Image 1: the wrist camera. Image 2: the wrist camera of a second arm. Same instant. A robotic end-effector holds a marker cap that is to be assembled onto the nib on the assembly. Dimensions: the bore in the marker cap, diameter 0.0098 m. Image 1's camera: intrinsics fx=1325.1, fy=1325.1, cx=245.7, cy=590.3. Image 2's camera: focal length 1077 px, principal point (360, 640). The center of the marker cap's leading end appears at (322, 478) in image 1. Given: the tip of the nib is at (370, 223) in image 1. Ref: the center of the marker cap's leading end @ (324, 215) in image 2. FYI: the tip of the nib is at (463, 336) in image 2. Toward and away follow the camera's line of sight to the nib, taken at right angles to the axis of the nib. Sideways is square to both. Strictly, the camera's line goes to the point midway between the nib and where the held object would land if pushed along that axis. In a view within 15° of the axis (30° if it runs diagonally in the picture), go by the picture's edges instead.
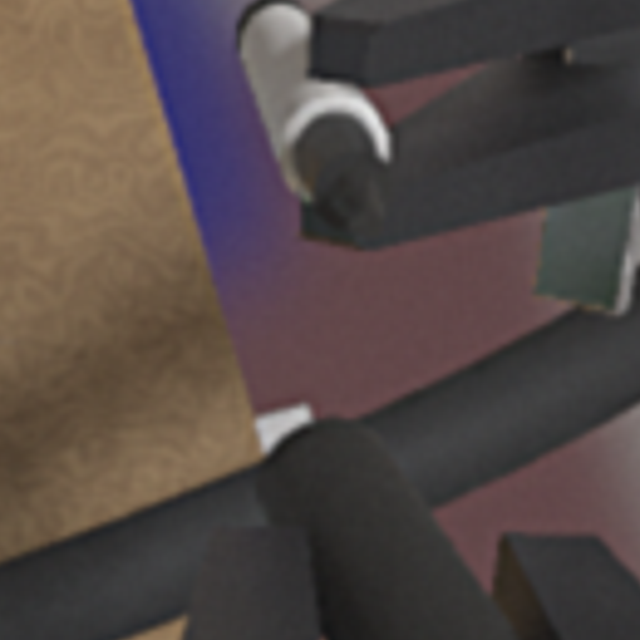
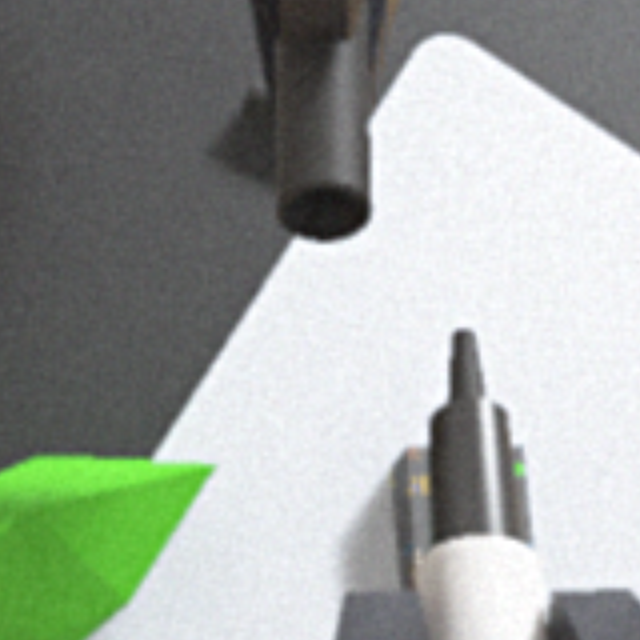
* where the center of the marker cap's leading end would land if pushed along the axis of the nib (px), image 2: (324, 374)

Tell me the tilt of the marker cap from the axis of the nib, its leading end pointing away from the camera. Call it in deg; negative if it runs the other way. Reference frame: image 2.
9

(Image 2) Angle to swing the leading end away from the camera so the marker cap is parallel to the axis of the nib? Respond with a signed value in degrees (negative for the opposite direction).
-9

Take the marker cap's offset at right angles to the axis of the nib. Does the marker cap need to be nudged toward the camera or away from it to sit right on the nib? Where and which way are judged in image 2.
Toward it

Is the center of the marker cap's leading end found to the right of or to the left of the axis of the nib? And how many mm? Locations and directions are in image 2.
left, 15.1 mm

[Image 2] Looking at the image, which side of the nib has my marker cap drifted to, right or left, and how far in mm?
Left, 15.1 mm
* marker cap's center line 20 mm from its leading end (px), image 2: (322, 75)
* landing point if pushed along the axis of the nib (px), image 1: (295, 373)
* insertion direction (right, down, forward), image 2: [0.01, 0.92, -0.40]
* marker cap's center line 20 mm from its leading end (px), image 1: (397, 606)

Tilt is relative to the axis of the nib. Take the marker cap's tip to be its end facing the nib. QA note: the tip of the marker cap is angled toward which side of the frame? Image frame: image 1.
Left

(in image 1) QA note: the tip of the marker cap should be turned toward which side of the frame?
Right
